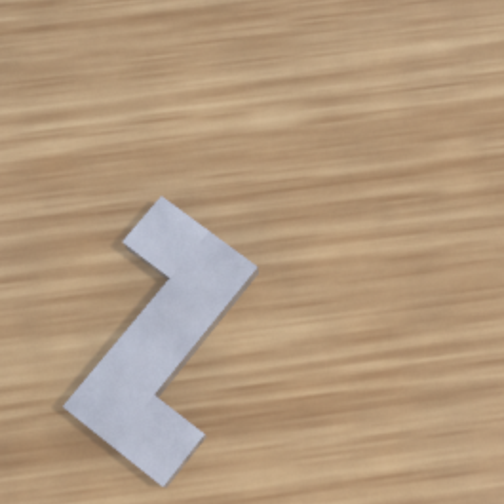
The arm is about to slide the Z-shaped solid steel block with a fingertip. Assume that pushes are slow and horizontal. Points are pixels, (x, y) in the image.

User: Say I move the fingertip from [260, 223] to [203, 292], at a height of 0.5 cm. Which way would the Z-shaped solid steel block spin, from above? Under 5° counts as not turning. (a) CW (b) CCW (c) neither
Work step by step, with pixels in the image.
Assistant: In the image, it goes mostly down.
The center of mass is at [164, 337].
The push's line passes through the center of mass.
Pushing down, through the center of mass, slides it with almost no turn.
Answer: c
